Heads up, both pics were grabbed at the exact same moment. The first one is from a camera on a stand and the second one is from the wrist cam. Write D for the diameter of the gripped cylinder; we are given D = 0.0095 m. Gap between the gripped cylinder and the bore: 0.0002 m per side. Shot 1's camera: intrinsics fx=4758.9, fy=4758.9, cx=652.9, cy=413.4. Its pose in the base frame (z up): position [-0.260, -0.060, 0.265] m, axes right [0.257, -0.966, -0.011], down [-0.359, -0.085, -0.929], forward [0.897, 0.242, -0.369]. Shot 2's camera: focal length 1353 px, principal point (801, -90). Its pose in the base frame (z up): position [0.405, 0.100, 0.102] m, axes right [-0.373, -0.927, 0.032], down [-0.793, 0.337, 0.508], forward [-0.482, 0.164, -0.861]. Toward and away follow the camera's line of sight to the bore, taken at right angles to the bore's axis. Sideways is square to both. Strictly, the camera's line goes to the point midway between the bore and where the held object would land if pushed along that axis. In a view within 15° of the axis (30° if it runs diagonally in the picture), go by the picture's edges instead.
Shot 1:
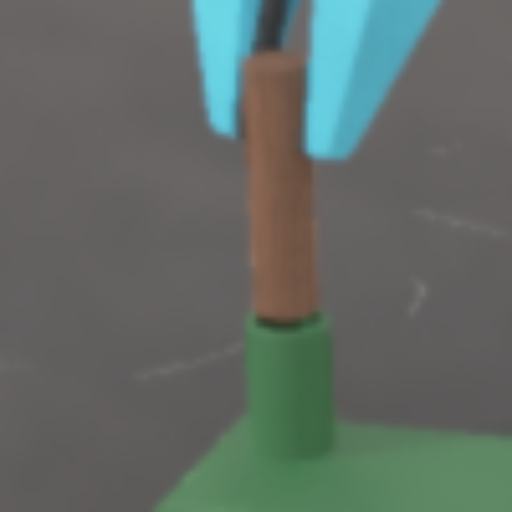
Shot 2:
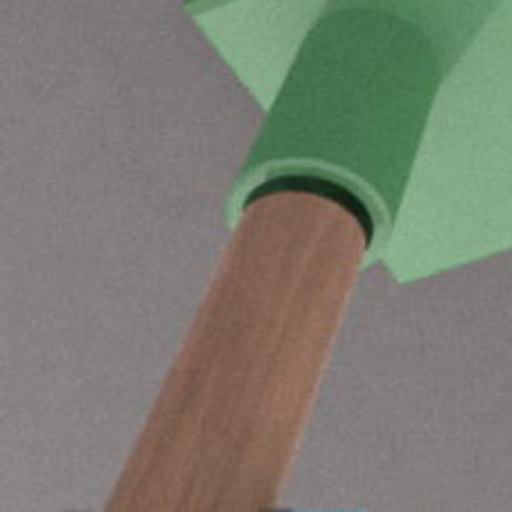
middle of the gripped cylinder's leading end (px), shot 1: (287, 307)
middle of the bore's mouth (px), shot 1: (287, 318)
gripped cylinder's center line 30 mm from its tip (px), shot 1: (277, 110)
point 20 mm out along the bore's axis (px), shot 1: (282, 187)
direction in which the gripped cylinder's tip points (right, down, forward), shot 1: [0.02, 0.93, 0.37]
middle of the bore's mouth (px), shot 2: (307, 223)
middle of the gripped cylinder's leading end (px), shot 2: (301, 239)
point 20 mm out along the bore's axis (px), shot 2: (220, 444)
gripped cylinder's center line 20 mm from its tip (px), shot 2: (209, 467)
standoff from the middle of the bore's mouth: 1.7 mm
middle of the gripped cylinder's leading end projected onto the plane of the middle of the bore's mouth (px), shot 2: (307, 223)
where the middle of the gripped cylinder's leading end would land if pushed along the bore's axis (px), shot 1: (287, 318)
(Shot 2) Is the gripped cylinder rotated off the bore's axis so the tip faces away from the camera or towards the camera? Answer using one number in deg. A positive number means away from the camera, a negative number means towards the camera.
-0.3
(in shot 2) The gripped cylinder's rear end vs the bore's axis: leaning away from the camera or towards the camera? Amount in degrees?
away, 0.3°
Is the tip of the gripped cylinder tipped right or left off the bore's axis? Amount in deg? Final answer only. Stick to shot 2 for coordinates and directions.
right, 0.2°
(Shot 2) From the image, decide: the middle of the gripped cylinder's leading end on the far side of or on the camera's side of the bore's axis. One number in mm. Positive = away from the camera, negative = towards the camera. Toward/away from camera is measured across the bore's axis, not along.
0.0
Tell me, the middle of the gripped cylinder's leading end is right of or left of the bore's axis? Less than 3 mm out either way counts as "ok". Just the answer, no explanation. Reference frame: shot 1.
ok
